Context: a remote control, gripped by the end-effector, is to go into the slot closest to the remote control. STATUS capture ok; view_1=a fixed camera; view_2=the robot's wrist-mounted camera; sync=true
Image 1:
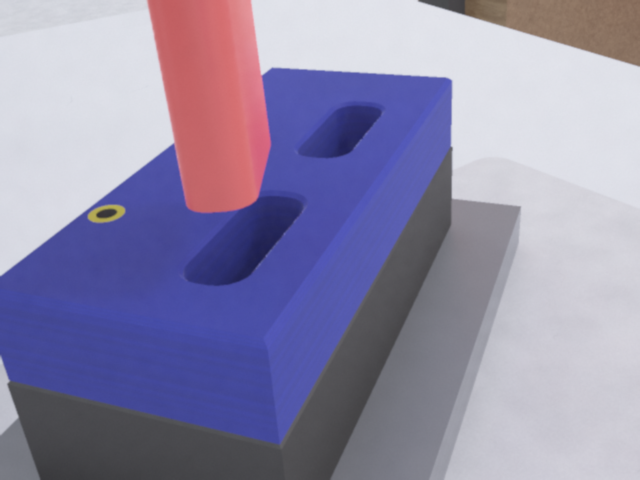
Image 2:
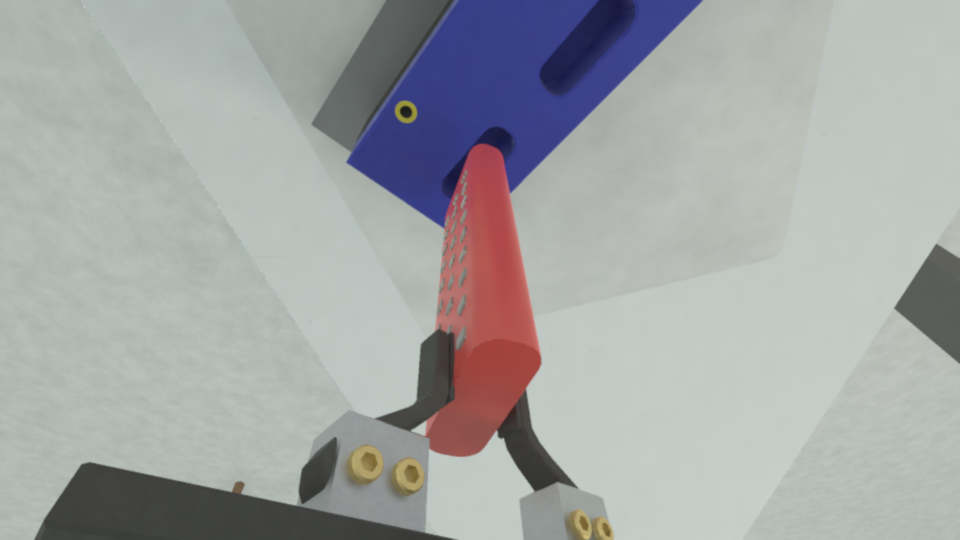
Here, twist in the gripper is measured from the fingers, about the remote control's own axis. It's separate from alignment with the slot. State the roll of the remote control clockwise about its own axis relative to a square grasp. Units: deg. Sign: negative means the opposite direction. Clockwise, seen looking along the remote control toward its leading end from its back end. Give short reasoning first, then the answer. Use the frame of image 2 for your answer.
Across its leading end, its midline runs from [457, 184] to [488, 195]
Square in the fingers, that would run from [460, 179] to [485, 199]
So it's rolled about 19° counterclockwise
So: -19

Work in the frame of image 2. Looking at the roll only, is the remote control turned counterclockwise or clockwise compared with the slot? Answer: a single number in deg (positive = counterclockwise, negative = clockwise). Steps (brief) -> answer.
Across its leading end, its midline runs from [457, 184] to [488, 195]
Matched to the slot, that would run from [460, 179] to [485, 199]
So it's rolled about 20° counterclockwise
So: 20

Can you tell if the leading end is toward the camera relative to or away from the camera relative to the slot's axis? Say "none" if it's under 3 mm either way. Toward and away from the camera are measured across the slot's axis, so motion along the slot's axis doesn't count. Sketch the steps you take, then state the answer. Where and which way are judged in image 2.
Image 2: leading end at [473, 190], slot at [476, 167]
Image 1: leading end at [231, 171], slot at [246, 233]
Let g be the gap along the axis, d the offset away from image 2's camera, and s the offset to the right in image 2
s ≈ -2.3 mm
In image 2 it looks 10.3 mm out along the axis: 0.42 g + 0.91 d + 0.01 s = 10.3
In image 1 it looks 15.4 mm out along the axis: 0.87 g - 0.47 d + 0.12 s = 15.4
Solving: g = 19.3 mm, d = 2.4 mm
So: none

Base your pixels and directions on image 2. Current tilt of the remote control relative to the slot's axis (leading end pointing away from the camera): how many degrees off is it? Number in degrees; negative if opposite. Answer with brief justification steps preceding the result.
Leading end at [473, 190]
50 mm back along its center line: [474, 245]
If it were straight, that would be at [476, 251]
The difference has a component of 5.9 px toward the camera
At about 2.11 px/mm, that's 5.9 / 2.11 = 2.8 mm
Its back end leans asin(2.8 / 50) = 3° that way, so its leading end points away from the camera
So: 3

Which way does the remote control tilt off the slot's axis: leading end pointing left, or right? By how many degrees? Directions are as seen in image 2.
1 degree right
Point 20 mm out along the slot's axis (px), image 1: [237, 162]
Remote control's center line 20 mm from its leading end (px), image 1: [219, 91]
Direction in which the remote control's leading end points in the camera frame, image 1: [0.10, 0.88, 0.46]
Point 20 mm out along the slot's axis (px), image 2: [477, 185]
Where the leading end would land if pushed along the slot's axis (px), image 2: [472, 172]
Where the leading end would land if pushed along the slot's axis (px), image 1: [241, 239]

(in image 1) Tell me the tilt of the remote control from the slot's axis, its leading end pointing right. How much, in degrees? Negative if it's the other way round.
1

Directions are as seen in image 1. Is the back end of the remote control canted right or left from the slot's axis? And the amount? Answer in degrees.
1 degree left
